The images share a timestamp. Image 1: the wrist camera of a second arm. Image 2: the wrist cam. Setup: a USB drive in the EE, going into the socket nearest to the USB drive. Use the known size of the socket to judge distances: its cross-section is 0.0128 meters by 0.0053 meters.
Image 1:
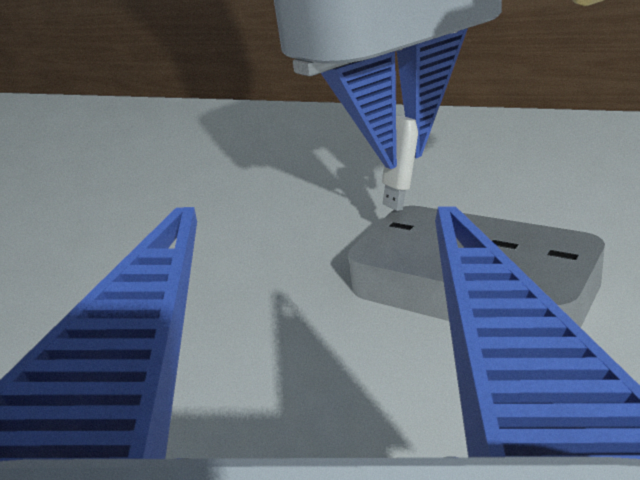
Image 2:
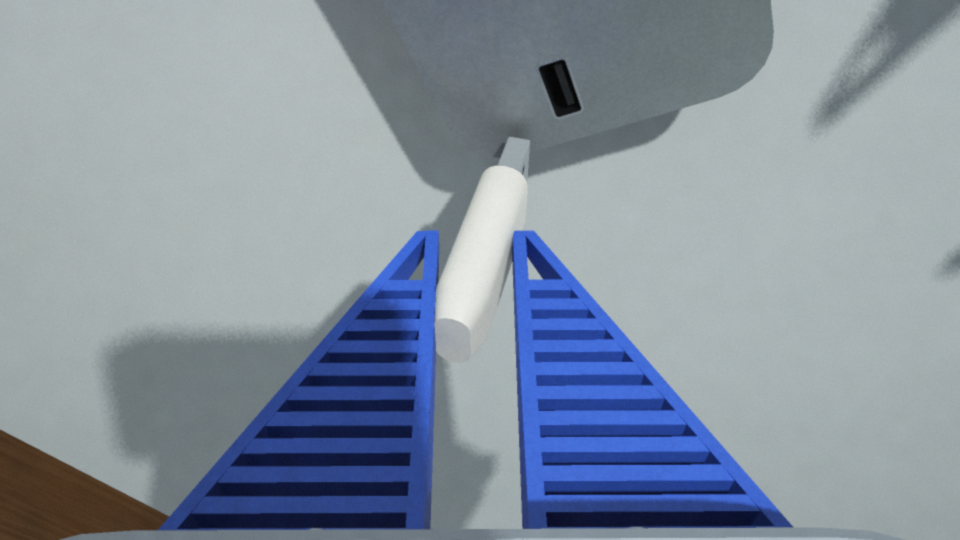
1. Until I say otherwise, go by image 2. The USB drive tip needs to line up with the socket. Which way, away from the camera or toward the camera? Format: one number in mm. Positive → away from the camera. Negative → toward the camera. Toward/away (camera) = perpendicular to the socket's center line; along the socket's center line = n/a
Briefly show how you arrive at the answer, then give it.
Image 2: tip at [518, 160], socket at [560, 89]
Image 1: tip at [392, 207], socket at [401, 226]
Let g be the gap along the axis, d the offset away from image 2's camera, and s the offset to the right in image 2
s ≈ -9.7 mm
In image 2 it looks 13.0 mm out along the axis: 0.59 g + 0.81 d + 0.04 s = 13.0
In image 1 it looks 10.6 mm out along the axis: 0.88 g + 0.32 d - 0.35 s = 10.6
Solving: g = 3.0 mm, d = 14.4 mm
Answer: -14.4
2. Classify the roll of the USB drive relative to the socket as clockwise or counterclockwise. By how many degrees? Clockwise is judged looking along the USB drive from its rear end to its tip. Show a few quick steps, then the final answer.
Across its tip, its midline runs from [507, 158] to [528, 162]
Matched to the socket, that would run from [508, 161] to [528, 159]
So it's rolled about 21° clockwise
Answer: 21 degrees clockwise
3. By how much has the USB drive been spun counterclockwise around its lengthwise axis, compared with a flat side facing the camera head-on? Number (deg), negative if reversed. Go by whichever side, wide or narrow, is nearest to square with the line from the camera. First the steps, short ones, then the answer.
Across its tip, its midline runs from [507, 158] to [528, 162]
Square to the camera, that would run from [508, 156] to [528, 164]
So it's rolled about 13° counterclockwise
Answer: 13
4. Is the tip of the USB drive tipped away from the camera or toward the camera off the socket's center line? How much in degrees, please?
3 degrees away
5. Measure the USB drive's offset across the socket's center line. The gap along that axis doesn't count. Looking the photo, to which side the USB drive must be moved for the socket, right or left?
Right
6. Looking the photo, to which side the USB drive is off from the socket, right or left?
Left
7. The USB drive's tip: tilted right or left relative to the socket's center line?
Right
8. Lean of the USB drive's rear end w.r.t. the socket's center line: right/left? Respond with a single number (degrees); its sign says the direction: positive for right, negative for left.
-15
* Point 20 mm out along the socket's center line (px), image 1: [398, 191]
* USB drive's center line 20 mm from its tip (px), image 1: [397, 171]
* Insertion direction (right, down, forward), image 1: [0.13, 0.87, 0.48]
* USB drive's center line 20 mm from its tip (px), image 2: [494, 226]
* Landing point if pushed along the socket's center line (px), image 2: [517, 151]
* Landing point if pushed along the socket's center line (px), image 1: [392, 212]
